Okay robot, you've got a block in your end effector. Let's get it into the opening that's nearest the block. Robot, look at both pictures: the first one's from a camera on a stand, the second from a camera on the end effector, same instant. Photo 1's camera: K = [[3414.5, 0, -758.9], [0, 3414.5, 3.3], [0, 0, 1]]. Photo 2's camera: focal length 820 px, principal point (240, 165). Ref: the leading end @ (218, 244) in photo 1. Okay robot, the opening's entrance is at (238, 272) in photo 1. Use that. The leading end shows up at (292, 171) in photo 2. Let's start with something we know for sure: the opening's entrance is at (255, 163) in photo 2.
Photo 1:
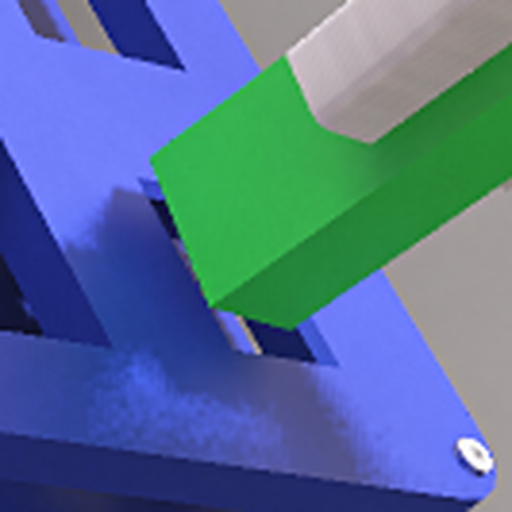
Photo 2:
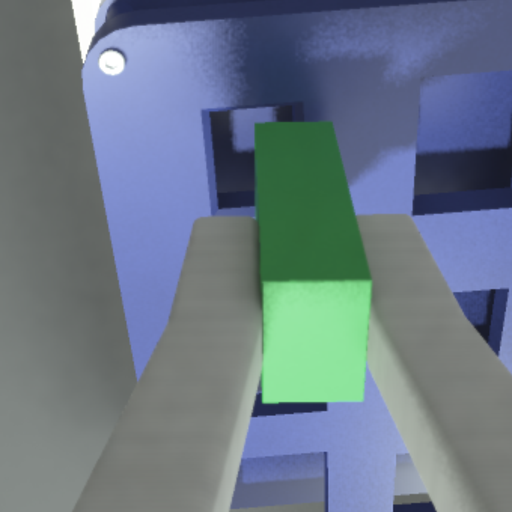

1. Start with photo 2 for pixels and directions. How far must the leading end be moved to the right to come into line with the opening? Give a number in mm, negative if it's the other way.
-6.1
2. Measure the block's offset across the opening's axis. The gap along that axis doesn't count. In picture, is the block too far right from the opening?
Yes
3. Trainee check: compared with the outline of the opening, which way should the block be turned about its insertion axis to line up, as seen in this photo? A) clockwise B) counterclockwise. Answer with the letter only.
B
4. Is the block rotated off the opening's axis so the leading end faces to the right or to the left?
Right
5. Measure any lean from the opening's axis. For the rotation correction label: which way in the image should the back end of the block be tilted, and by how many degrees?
Right, 2°
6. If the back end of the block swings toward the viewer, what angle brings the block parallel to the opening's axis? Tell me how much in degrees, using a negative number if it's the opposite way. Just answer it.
-6
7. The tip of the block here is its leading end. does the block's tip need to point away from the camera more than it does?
no
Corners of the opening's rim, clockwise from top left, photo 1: (149, 188), (240, 207), (327, 356), (235, 340)
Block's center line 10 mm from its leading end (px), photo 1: (289, 192)
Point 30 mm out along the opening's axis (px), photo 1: (436, 90)
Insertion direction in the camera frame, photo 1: [-0.51, 0.66, 0.56]
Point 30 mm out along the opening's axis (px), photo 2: (269, 274)
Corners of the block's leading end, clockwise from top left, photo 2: (254, 122), (332, 120), (328, 217), (255, 218)
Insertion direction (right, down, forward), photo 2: [-0.05, -0.54, 0.84]
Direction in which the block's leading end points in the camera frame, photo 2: [0.00, -0.46, 0.89]
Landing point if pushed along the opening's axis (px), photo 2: (290, 161)
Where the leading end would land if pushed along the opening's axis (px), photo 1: (198, 262)
